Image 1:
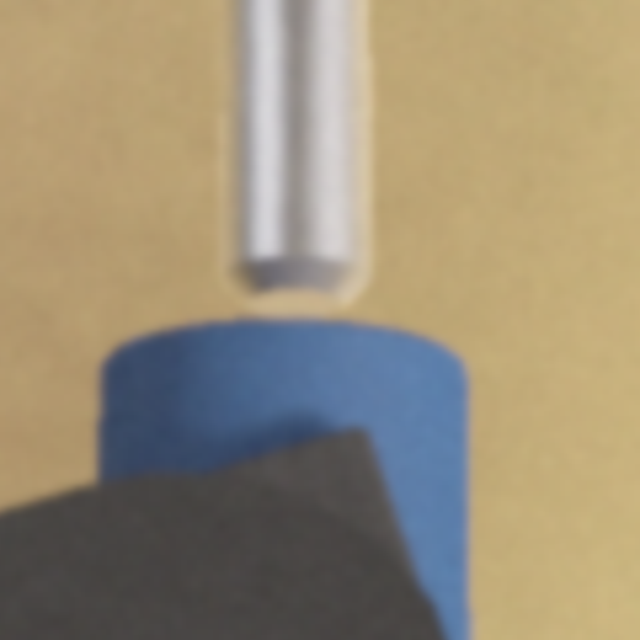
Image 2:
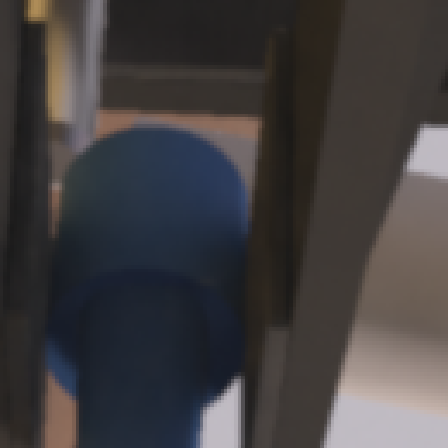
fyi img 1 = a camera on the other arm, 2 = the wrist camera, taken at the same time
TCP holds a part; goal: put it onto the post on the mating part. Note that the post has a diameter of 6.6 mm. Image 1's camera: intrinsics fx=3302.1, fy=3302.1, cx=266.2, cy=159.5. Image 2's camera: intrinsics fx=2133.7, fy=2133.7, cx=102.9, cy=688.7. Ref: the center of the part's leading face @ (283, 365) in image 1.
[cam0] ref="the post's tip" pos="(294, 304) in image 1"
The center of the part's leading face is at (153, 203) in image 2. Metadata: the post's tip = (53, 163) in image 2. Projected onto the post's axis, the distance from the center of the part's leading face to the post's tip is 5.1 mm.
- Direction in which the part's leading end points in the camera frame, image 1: [0.01, -0.95, 0.32]
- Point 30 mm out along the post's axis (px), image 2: (30, 421)
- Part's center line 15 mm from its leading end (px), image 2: (145, 328)
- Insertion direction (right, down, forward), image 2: [0.04, -0.77, 0.64]
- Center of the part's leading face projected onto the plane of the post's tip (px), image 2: (155, 163)
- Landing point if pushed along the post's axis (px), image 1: (283, 246)

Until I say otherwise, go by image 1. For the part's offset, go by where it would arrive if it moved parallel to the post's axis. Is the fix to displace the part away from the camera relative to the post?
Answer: Yes

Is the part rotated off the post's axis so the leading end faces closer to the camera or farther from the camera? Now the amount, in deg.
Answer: 1° closer
